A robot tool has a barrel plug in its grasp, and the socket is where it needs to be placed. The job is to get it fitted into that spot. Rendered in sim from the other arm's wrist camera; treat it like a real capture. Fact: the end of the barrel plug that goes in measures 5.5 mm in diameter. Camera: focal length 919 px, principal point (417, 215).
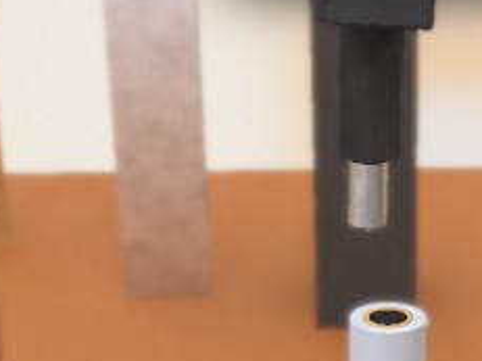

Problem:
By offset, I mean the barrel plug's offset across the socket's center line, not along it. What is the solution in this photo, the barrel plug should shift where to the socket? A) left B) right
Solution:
B
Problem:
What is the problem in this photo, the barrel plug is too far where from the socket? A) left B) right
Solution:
A
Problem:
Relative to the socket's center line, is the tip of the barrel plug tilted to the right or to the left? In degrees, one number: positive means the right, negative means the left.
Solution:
-1
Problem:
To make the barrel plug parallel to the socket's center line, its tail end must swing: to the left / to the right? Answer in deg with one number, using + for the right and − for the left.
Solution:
-1
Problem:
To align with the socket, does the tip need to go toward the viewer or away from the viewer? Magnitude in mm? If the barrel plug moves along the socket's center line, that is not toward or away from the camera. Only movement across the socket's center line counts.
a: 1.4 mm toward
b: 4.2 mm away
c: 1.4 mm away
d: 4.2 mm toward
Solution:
a
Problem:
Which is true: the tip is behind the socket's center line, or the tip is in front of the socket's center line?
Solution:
behind
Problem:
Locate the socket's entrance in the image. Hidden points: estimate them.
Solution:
(388, 317)
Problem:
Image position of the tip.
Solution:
(367, 227)
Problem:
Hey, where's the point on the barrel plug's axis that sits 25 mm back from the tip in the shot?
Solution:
(371, 55)
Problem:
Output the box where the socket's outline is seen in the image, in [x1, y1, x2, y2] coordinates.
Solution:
[368, 309, 407, 325]
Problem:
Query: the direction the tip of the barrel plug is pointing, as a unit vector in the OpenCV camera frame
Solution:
[-0.04, 0.95, 0.30]
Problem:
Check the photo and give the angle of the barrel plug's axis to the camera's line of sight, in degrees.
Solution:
72 degrees
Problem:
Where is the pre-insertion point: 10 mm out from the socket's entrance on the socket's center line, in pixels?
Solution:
(388, 254)
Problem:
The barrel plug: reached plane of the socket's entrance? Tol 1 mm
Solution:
no
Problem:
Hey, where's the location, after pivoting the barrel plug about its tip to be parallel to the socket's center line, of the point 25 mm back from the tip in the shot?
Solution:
(368, 55)
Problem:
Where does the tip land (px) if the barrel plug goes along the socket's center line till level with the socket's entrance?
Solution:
(366, 313)
